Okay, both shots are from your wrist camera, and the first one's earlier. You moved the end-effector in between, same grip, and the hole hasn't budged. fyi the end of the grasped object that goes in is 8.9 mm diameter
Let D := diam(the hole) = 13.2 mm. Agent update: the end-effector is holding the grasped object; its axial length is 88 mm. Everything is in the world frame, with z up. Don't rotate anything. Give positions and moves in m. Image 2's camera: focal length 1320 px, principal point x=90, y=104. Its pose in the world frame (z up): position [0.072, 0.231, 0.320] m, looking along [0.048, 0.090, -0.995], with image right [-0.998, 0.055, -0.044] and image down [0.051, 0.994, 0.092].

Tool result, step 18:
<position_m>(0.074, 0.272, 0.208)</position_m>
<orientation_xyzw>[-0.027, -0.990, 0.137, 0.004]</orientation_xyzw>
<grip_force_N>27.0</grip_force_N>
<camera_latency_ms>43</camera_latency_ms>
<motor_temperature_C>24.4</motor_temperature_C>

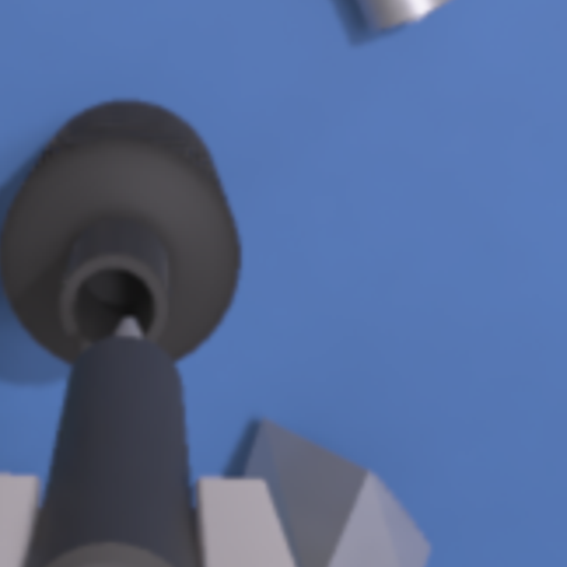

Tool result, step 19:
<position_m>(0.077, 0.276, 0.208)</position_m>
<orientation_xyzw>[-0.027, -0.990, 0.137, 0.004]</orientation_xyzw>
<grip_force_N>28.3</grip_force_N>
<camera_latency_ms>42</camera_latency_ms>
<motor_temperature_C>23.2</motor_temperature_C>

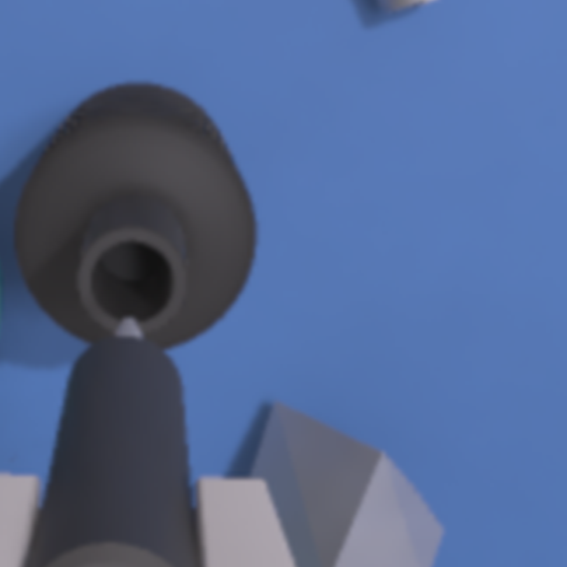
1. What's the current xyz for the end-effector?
(0.077, 0.276, 0.208)

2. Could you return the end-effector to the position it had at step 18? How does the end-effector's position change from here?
(-0.003, -0.004, 0.000)
